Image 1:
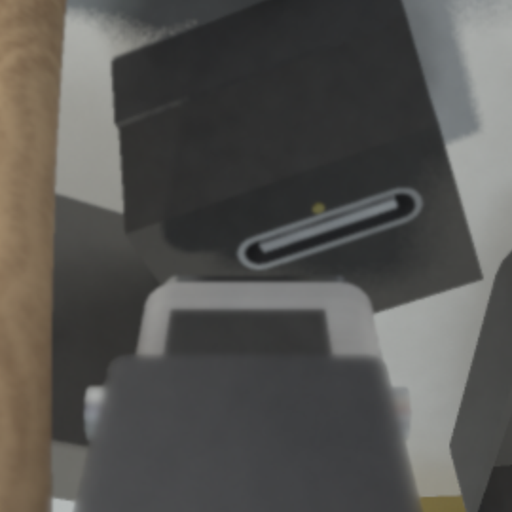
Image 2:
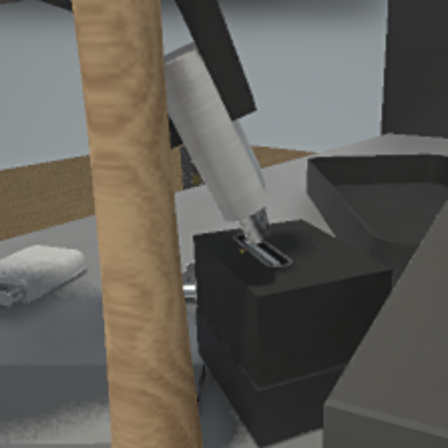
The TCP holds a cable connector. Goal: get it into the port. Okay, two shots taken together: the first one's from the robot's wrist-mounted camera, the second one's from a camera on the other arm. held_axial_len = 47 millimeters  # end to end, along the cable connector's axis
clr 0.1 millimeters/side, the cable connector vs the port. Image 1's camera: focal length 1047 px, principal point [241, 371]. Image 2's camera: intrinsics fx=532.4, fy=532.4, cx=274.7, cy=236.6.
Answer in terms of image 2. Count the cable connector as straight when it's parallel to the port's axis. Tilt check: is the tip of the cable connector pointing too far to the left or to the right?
right
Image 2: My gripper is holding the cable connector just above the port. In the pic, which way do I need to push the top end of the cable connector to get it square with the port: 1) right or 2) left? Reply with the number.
1
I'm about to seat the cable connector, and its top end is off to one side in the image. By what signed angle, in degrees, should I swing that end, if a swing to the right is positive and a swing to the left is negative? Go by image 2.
23°
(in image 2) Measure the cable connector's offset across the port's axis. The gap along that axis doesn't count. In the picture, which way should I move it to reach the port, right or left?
right
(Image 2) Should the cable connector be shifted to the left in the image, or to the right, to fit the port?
It should be shifted to the right.
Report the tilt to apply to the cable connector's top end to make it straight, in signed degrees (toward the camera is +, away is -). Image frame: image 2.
-8°
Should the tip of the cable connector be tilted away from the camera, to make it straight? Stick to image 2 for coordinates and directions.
No
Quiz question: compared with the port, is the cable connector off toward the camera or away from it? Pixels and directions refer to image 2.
Toward it
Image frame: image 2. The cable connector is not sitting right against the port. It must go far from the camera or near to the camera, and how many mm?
Far from the camera, by 14.0 mm.
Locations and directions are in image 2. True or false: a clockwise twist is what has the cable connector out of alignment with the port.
True
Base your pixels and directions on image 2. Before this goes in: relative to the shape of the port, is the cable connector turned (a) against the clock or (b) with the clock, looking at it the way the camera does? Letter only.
b
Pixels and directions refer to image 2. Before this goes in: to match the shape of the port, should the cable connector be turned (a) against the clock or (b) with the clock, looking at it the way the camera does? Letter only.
a
